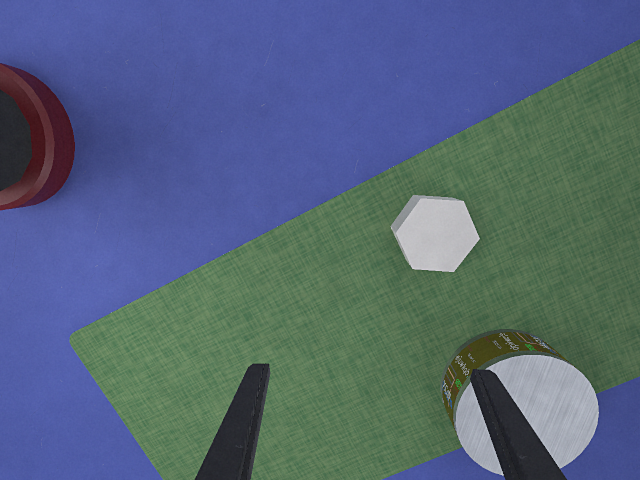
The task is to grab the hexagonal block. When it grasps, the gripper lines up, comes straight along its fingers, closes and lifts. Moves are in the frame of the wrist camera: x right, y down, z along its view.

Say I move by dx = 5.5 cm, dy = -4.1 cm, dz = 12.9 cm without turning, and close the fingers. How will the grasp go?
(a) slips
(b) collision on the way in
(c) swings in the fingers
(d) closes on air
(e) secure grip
e

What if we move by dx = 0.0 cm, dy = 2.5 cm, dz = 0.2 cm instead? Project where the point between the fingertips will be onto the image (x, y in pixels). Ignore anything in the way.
(370, 456)

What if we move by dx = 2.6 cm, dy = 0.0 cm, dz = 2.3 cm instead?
(436, 347)

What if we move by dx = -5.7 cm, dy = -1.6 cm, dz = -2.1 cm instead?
(132, 331)

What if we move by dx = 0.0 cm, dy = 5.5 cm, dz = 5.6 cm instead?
(352, 453)

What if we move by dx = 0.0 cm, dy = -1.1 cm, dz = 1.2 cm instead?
(364, 322)

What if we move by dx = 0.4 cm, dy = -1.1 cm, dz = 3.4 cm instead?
(369, 310)

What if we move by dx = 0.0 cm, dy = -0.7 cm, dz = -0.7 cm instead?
(372, 352)

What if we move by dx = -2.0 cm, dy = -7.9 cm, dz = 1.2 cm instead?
(302, 107)
